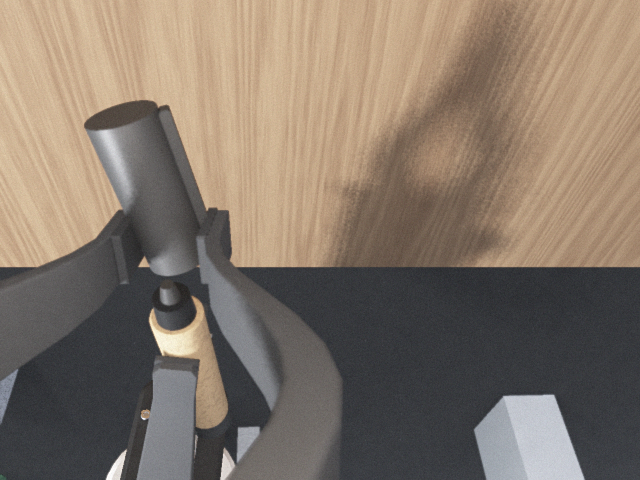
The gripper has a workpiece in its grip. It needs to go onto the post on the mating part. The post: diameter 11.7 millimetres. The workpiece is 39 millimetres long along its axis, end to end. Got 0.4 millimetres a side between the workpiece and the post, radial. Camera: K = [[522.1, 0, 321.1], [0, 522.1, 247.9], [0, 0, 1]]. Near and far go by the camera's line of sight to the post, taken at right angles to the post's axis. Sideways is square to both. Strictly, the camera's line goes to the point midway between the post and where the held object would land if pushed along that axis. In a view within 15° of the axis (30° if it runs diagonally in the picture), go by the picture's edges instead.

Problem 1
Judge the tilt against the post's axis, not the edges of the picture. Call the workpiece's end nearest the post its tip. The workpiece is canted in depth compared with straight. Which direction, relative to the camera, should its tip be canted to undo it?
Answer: Away from the camera
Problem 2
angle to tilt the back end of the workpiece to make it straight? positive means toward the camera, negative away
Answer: +15.1°
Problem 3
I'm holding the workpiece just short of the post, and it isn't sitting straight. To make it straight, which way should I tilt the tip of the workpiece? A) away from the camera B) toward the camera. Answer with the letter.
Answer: A
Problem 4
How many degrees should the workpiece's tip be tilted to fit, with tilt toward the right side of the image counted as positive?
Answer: -5.5°
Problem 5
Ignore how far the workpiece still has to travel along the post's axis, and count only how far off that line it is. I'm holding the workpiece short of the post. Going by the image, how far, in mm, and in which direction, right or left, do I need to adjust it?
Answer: 5.3 mm, left
